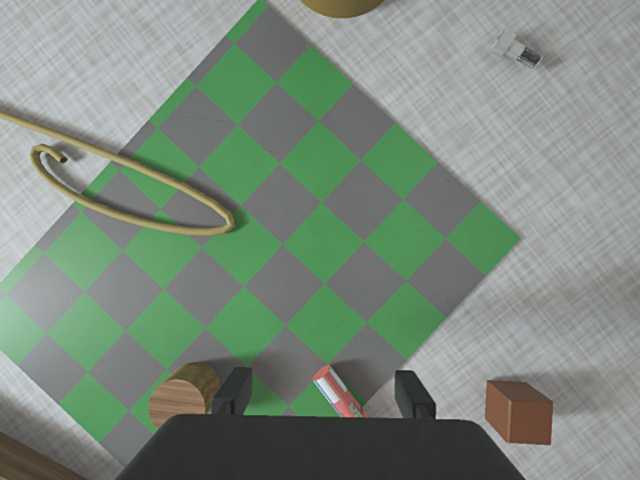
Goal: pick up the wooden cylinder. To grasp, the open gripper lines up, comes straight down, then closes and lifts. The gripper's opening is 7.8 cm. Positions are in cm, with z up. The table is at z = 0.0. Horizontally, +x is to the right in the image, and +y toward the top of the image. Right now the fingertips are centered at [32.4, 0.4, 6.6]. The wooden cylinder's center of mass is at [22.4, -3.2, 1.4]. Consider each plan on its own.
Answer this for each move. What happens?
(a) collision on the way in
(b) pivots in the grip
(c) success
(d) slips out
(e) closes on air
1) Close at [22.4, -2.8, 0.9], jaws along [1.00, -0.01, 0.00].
c
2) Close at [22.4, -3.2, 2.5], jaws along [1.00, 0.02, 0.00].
c
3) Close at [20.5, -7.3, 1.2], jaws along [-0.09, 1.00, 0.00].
a
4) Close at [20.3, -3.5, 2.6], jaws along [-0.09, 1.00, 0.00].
d
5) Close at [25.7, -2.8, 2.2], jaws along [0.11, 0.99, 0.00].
e
